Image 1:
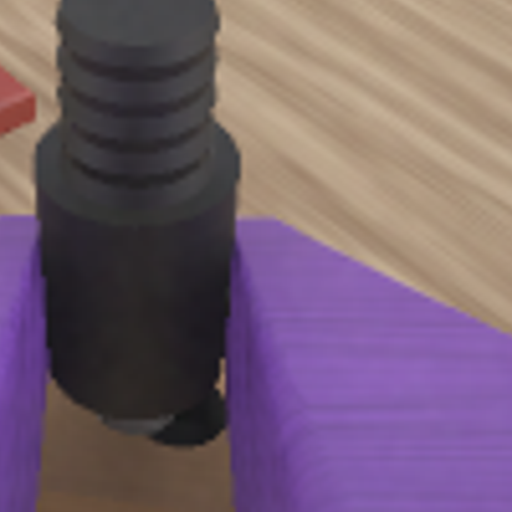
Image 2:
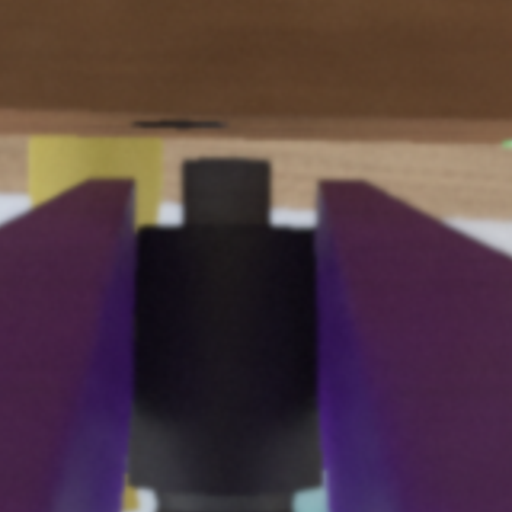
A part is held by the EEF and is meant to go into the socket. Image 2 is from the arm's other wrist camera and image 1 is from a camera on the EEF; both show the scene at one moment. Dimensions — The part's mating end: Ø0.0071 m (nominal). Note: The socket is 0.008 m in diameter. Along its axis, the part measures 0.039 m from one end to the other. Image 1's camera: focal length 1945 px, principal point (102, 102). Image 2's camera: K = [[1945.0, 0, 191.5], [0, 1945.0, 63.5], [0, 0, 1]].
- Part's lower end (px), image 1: (135, 404)
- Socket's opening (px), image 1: (181, 411)
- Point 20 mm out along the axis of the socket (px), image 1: (185, 223)
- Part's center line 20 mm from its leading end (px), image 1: (136, 211)
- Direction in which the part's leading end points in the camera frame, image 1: [0.01, 0.81, 0.59]
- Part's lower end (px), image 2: (226, 159)
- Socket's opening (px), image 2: (179, 124)
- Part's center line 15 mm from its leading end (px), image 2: (225, 354)
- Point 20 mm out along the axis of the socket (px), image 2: (177, 380)
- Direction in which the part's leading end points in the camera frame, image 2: [0.01, -0.99, 0.11]
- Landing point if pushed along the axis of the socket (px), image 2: (226, 122)
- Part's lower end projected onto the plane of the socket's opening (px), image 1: (135, 429)
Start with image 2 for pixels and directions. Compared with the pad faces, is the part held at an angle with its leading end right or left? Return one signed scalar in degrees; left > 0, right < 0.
0
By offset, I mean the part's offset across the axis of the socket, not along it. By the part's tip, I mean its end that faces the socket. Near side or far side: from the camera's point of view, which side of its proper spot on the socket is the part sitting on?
Near side
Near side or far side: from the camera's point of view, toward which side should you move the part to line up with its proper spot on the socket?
Far side
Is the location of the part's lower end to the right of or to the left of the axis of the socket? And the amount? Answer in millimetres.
4 mm right
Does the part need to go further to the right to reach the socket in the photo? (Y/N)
N
